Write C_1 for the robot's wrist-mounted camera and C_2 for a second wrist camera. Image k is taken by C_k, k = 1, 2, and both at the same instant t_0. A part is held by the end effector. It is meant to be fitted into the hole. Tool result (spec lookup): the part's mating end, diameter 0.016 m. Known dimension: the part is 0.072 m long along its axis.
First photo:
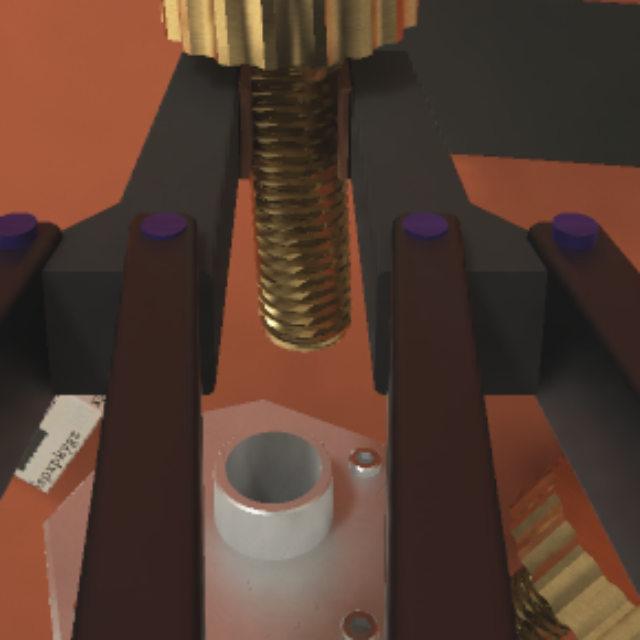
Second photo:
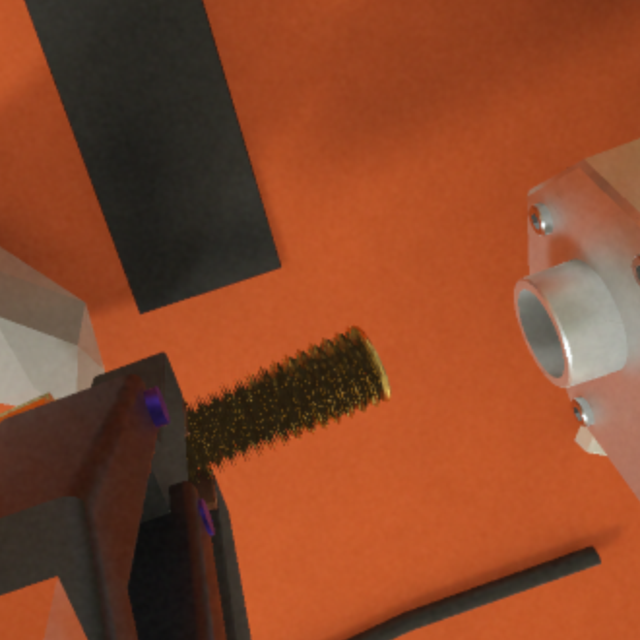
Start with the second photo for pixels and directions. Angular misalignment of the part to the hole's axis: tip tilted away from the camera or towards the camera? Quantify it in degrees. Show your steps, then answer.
If it were straight, the part would be seen about 83° from end-on
It's seen about 79° from end-on
Its rear end leans 83 - 79 = 4° towards the camera, so its tip points away from the camera
Answer: 4 degrees away
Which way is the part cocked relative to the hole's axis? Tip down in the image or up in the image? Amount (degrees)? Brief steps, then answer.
Tip at [373, 362]
30 mm back along its center line: [223, 427]
If it were straight, that would be at [219, 416]
The difference has a component of 11.9 px down in the image
At about 5.39 px/mm, that's 11.9 / 5.39 = 2.2 mm
Its rear end leans asin(2.2 / 30) = 4° that way, so its tip points up in the image
Answer: 4 degrees up
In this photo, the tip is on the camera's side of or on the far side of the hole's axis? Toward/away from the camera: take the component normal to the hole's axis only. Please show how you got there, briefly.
The second photo: tip at [373, 362], hole at [540, 333]
The first photo: tip at [305, 321], hole at [273, 466]
Let g be the gap along the axis, d the offset away from the second photo's camera, and s the offset downward in the second photo
s ≈ -5.2 mm
In the second photo it looks 28.1 mm out along the axis: 0.96 g + 0.29 d = 28.1
In the first photo it looks 22.1 mm out along the axis: 0.74 g + 0.63 d - 0.24 s = 22.1
Solving: g = 29.9 mm, d = -2.0 mm
Answer: camera's side
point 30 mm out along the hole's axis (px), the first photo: [272, 321]
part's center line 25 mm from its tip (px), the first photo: [299, 196]
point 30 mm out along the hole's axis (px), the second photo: [382, 388]
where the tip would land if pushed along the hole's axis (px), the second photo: [533, 305]
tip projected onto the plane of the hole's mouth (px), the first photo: [305, 466]
